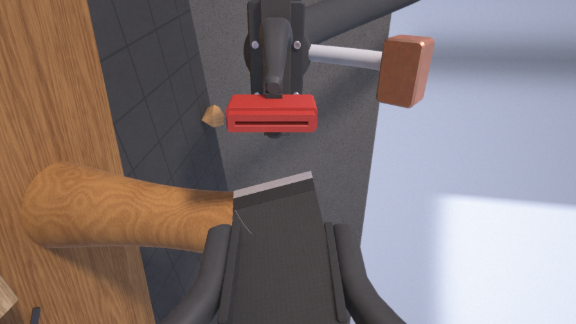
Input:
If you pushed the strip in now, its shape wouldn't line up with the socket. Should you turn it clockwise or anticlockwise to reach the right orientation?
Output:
Turn it clockwise.

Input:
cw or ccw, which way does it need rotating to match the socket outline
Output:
cw

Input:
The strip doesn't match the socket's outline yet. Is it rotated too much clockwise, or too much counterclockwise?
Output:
It's rotated too much counterclockwise.

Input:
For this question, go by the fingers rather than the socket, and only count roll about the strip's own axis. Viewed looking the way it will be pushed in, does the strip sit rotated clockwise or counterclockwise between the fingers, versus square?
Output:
counterclockwise

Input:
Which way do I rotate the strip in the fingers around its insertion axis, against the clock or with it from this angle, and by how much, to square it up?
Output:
With the clock, 15°

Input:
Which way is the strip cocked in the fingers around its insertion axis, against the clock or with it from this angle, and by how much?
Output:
Against the clock, 15°

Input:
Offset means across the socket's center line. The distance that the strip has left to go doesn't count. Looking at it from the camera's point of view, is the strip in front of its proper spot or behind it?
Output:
behind

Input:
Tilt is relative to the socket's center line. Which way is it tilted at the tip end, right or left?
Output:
left

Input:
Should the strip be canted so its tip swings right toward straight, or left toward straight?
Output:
Right

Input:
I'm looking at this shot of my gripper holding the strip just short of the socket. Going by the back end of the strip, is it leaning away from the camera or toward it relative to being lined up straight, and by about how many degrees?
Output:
Away from the camera, 9°

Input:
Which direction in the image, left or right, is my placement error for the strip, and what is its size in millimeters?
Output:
Right, 2 mm
